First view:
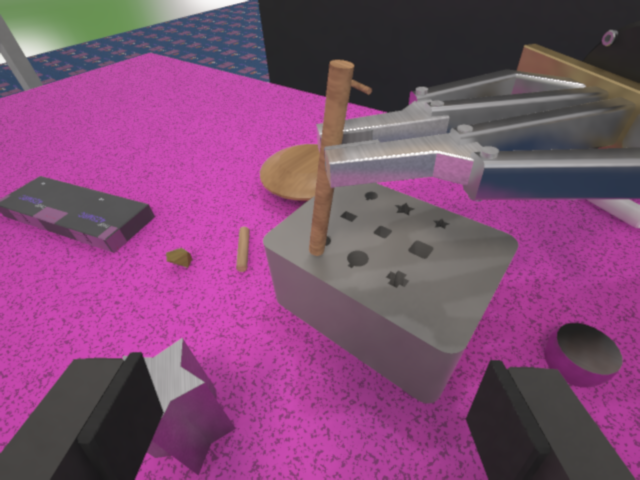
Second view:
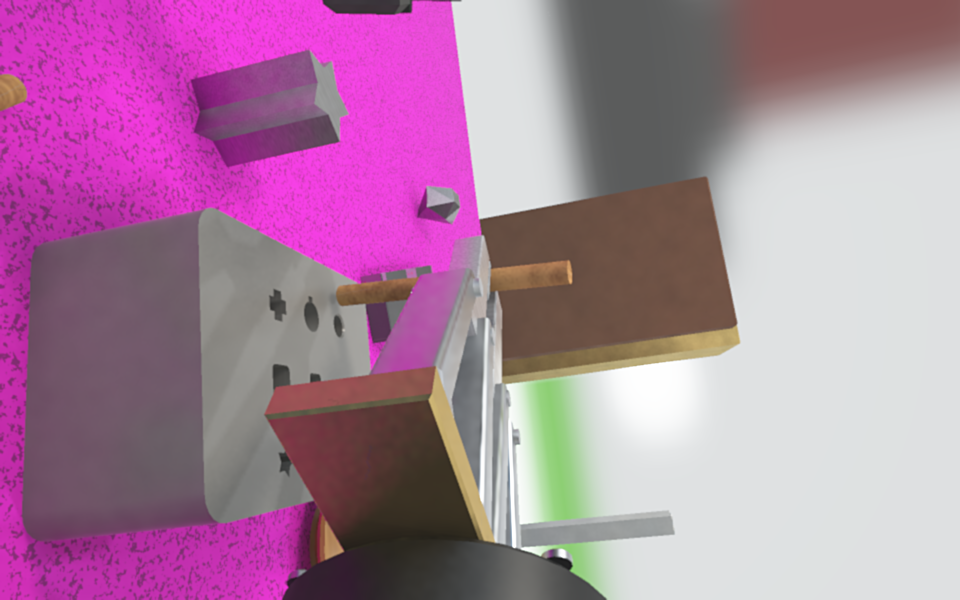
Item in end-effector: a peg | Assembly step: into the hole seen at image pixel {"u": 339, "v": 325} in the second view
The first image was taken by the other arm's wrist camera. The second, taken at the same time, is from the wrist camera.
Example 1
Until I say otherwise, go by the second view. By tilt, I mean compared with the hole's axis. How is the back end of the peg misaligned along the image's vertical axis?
Tilted down
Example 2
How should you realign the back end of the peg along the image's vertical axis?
Tilt it up
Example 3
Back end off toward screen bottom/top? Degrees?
Toward screen bottom, 4°
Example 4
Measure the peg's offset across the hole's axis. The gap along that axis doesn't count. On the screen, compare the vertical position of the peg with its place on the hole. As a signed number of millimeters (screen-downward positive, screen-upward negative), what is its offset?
-9.9 mm
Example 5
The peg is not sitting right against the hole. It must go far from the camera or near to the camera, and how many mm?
Far from the camera, by 1.5 mm.
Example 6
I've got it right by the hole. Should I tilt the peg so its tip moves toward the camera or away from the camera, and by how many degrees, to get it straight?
Tip toward the camera, 8°
